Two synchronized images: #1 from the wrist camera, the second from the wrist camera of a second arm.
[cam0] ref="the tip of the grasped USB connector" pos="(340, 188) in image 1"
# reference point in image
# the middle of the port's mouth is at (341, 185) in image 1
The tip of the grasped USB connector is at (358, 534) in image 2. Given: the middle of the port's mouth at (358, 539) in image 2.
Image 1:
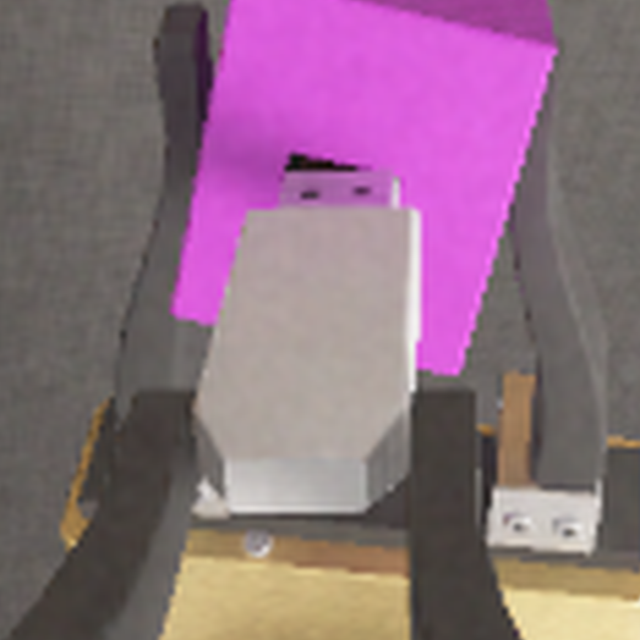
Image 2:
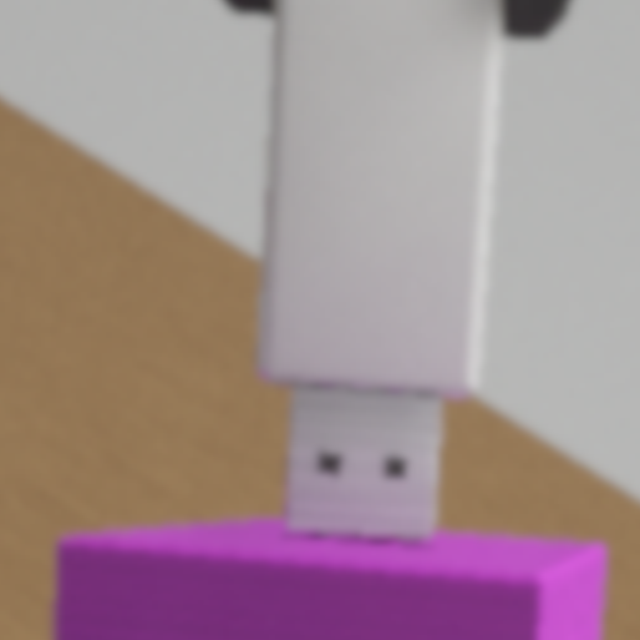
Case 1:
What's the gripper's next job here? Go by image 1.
Roll the grasped USB connector 15° clockwise, as seen from its back end. Then push it straight in.
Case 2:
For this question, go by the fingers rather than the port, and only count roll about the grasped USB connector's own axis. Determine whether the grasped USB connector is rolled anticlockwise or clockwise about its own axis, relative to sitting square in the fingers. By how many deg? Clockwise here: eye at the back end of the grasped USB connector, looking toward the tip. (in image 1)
1° anticlockwise
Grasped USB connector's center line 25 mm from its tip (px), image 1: (323, 306)
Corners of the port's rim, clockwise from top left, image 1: (289, 151), (402, 176), (392, 218), (279, 193)
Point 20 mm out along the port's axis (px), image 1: (327, 276)
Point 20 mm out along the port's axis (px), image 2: (372, 296)
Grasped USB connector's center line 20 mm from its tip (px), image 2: (373, 289)
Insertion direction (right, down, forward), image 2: [-0.07, 0.99, 0.12]
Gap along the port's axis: 0 mm
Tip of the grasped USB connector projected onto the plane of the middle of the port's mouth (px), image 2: (358, 540)
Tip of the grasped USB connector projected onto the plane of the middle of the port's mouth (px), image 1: (341, 186)
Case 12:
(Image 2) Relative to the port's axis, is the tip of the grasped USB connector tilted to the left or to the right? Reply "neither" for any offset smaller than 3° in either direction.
neither
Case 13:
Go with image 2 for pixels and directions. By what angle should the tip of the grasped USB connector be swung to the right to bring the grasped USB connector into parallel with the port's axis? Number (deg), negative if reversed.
0
